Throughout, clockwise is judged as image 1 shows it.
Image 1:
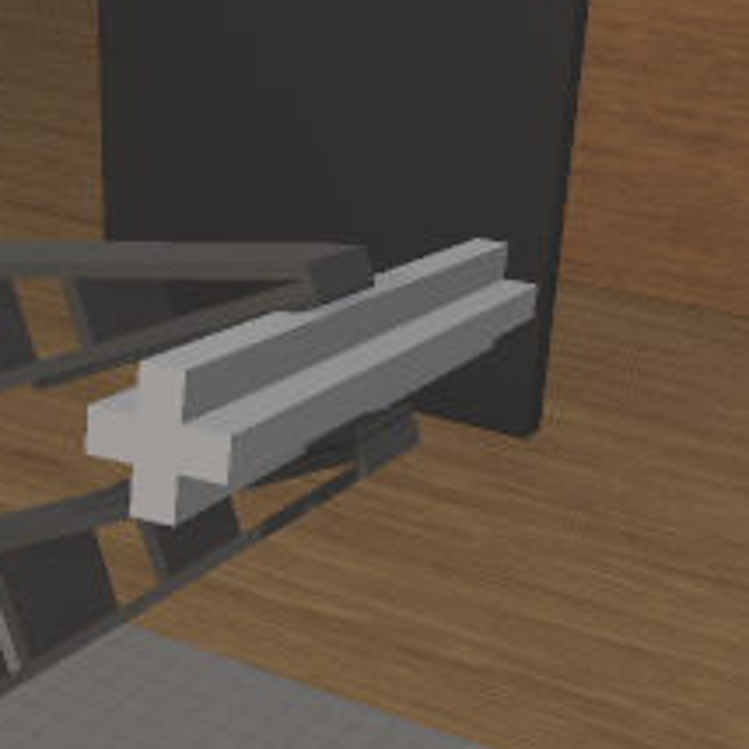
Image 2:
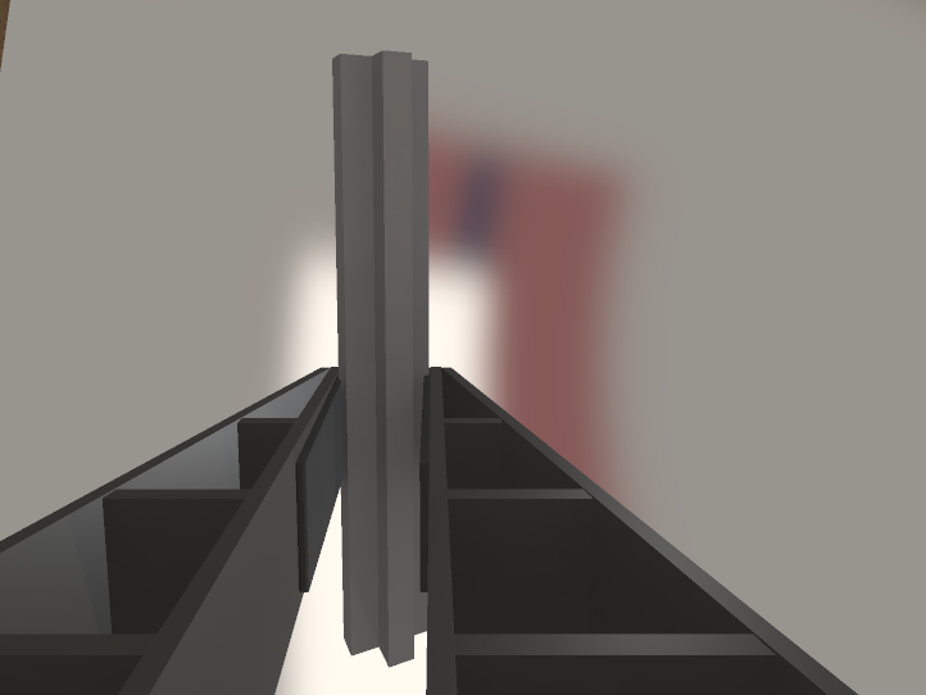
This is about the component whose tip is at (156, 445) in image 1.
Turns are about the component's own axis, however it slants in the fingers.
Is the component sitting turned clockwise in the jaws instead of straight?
Yes
